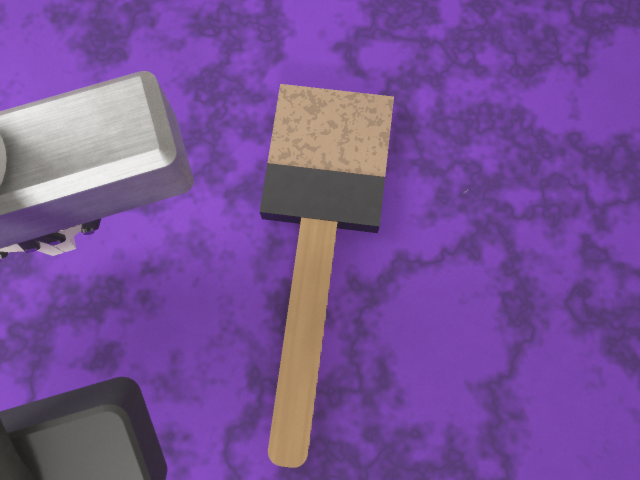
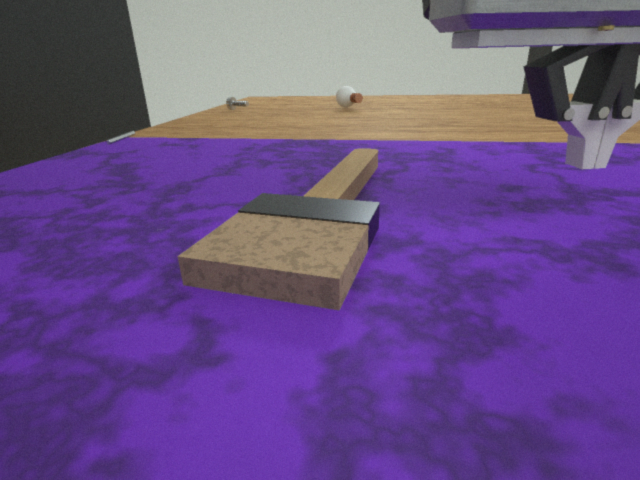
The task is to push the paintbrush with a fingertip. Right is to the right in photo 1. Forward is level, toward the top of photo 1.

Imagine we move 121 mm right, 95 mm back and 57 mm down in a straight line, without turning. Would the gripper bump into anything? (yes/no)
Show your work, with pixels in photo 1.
Path of the gripper's tip: (62, 241) to (321, 447)
Height above the table: 28 mm to -30 mm
After 79 mm, a finger hits the table at (189, 334).
Answer: yes
